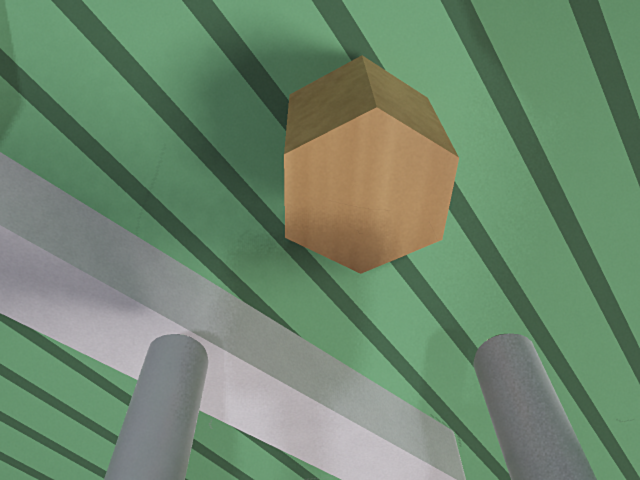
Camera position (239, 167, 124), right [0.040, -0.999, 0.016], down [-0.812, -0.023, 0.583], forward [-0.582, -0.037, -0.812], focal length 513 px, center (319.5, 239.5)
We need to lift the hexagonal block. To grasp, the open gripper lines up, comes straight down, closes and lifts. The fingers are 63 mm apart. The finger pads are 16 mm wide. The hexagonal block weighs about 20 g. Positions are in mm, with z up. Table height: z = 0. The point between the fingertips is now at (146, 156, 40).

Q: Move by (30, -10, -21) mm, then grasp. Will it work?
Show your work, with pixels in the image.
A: Open fingertips: (256, 198) and (520, 199)
Their height above the table: 19 mm
Way in: clear.
The fingers overlap it by 14 mm from their tips.
Width at the pads: 33 mm
Once gripped, the pads press on it head-on.
Weight: about 20 g
Center of mass: (361, 162), 8 mm horizontally from the middle of where it's gripped
The pads can hold that.
Answer: Yes.
